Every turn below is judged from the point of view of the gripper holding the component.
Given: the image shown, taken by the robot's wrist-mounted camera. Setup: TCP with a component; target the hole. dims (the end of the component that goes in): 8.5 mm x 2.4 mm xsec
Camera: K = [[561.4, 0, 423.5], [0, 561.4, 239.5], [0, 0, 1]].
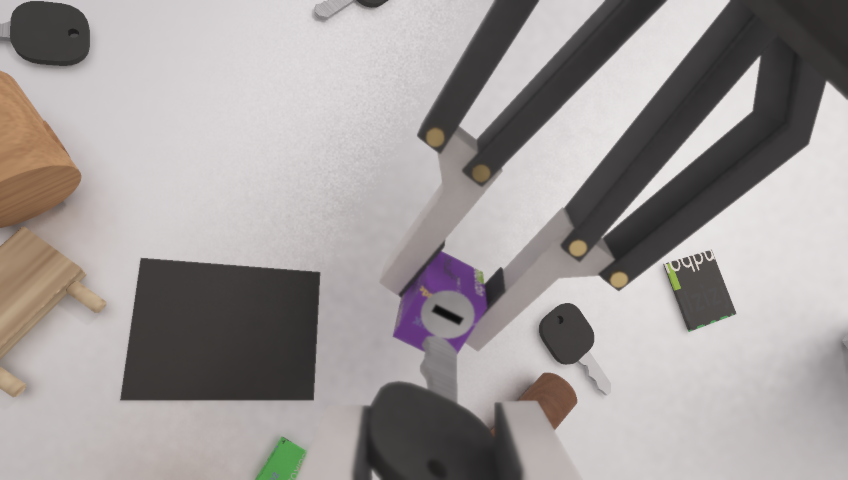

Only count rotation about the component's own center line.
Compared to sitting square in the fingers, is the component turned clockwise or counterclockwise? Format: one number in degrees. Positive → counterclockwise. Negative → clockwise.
-28

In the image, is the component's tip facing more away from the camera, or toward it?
Away
